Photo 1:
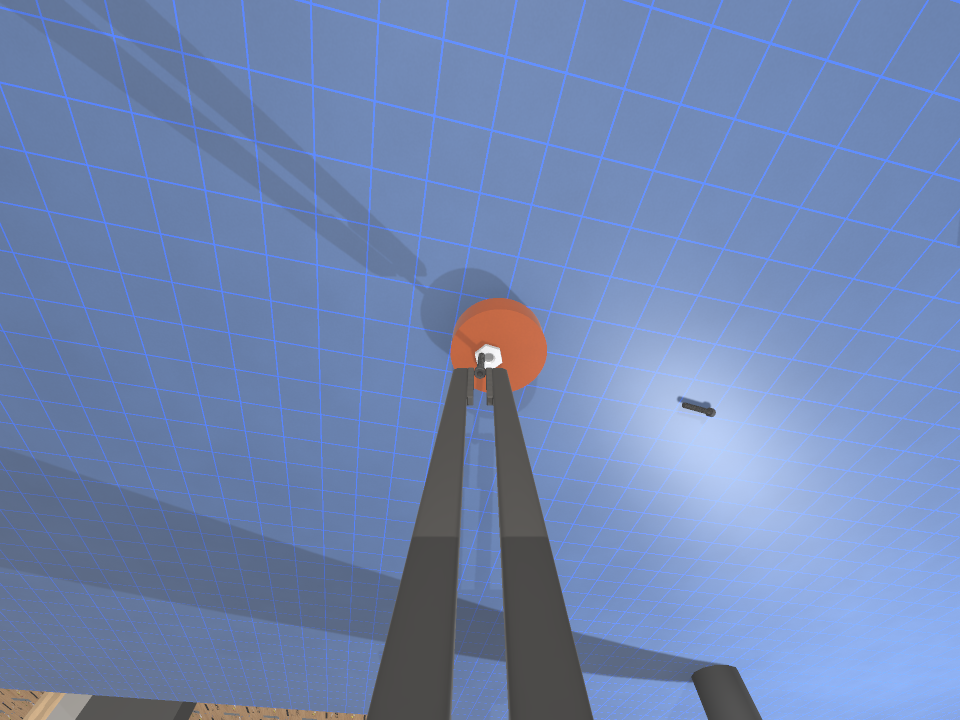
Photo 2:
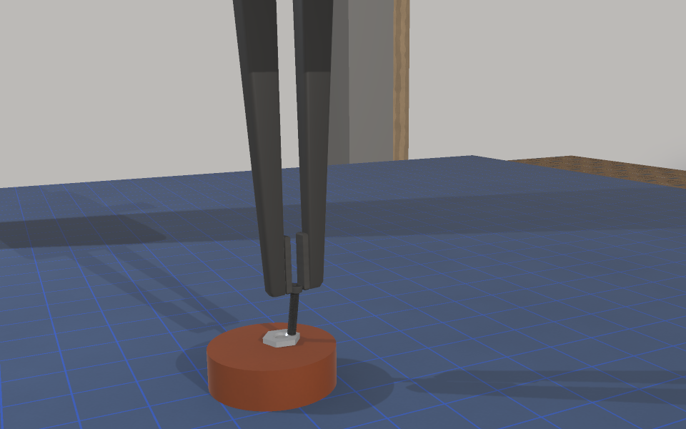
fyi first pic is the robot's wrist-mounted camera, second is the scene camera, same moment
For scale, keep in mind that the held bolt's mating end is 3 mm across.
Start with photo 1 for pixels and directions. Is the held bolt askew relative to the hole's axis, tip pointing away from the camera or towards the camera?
away
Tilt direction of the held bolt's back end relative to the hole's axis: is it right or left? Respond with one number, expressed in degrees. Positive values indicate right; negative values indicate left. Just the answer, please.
-2
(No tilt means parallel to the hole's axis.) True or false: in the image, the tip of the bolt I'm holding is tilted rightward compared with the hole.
True
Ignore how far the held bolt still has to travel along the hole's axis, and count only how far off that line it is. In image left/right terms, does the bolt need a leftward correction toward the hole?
No
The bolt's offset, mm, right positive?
-2.9 mm
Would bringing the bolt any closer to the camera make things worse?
Yes
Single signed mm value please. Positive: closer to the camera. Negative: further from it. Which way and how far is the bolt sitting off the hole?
1.7
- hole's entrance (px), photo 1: (488, 358)
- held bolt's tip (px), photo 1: (481, 355)
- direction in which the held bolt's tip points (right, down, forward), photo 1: [0.05, -0.42, 0.91]
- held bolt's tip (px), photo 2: (291, 333)
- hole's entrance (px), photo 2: (281, 335)
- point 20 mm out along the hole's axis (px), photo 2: (279, 276)
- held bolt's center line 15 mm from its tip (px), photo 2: (294, 291)
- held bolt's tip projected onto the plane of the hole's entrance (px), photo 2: (291, 334)
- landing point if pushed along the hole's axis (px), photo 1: (481, 355)
